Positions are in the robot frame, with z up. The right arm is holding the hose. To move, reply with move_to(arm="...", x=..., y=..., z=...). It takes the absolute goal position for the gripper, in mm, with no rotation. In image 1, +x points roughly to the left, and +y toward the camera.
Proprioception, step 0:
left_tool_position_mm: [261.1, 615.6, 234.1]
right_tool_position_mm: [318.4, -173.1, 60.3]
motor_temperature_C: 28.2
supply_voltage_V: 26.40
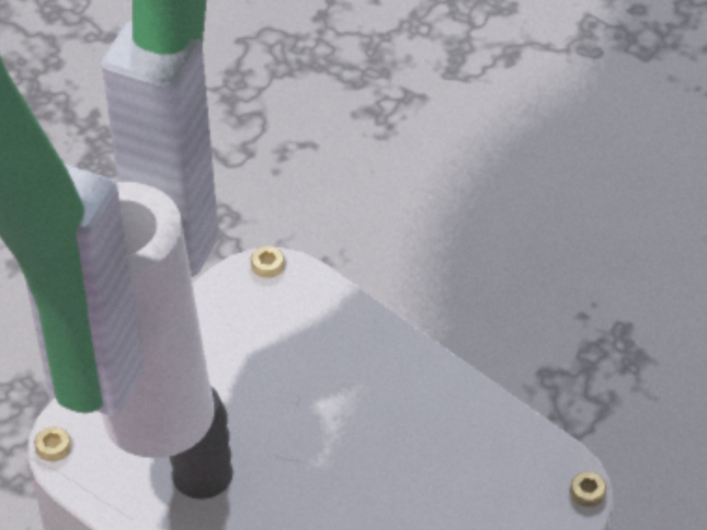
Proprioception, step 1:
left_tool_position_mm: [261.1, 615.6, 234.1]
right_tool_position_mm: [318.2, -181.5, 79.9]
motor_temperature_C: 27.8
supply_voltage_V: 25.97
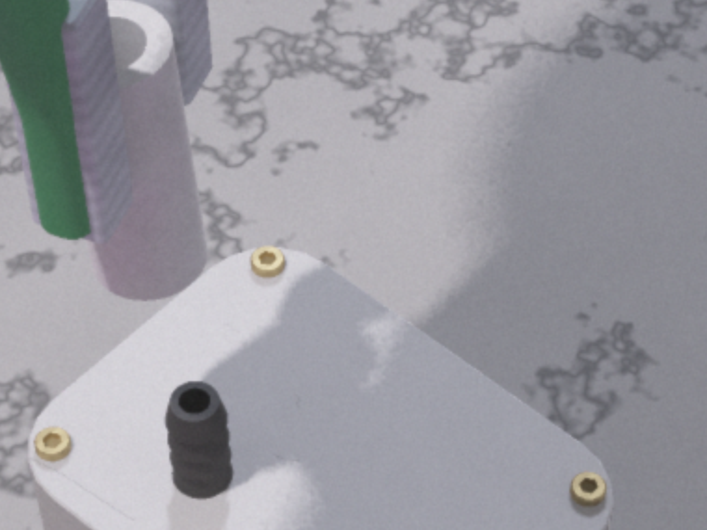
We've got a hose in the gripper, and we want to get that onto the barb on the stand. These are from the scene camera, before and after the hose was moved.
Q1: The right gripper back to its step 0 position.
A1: move_to(arm="right", x=318.4, y=-173.1, z=60.3)
